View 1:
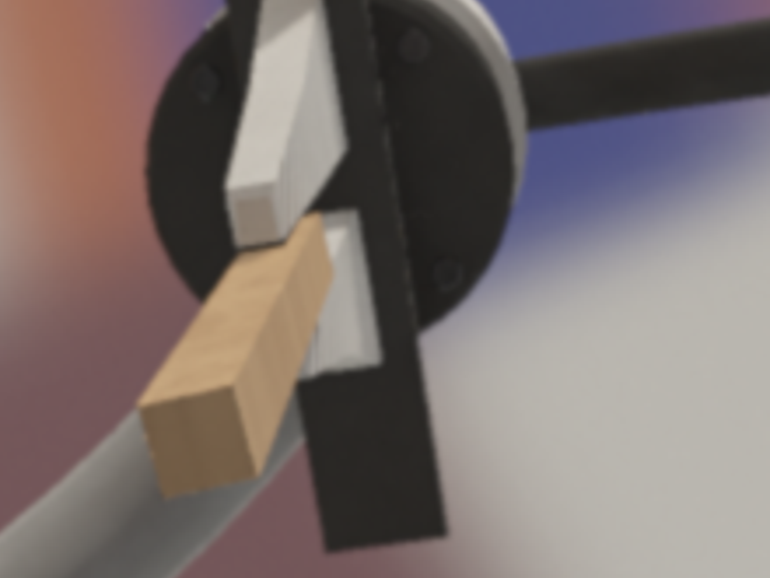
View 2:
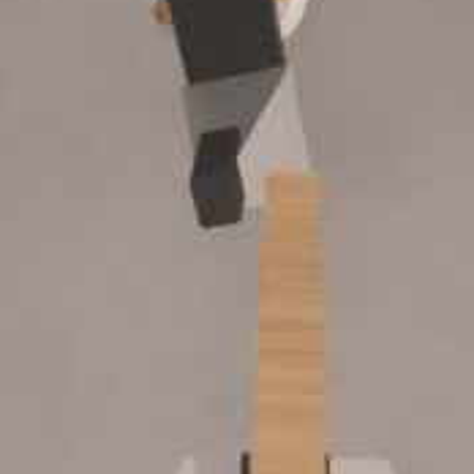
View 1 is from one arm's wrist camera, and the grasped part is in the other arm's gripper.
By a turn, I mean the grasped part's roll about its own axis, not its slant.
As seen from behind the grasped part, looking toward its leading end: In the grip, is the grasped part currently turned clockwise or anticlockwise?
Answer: clockwise
